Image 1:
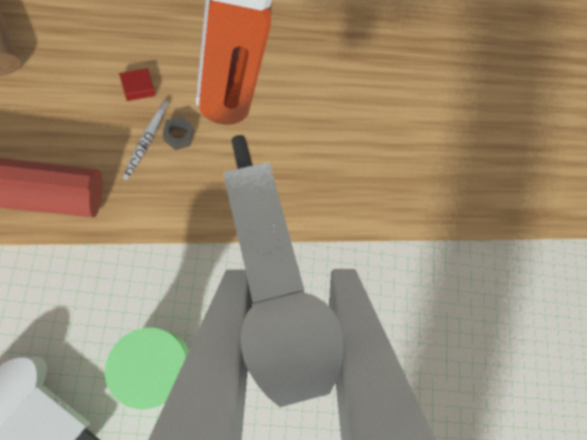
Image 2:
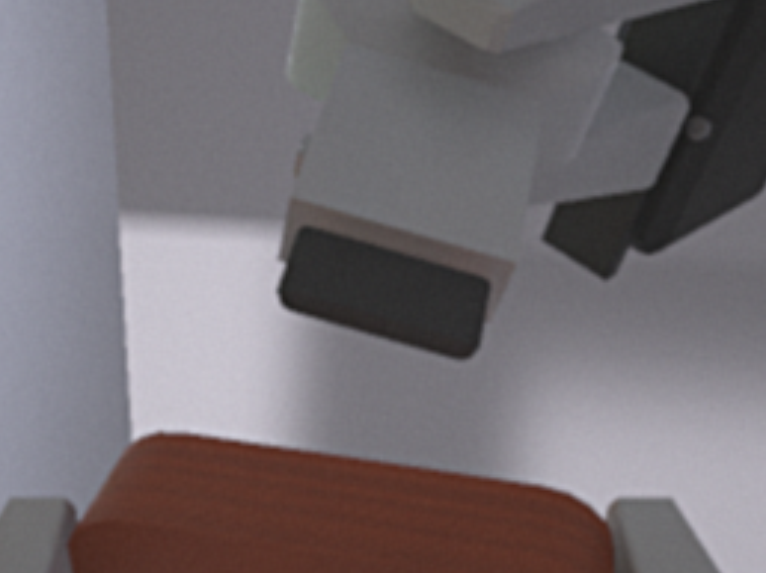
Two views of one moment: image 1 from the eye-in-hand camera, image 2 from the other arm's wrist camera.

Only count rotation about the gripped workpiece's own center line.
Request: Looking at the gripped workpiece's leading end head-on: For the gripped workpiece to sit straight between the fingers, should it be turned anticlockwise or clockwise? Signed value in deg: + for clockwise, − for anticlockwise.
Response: +1
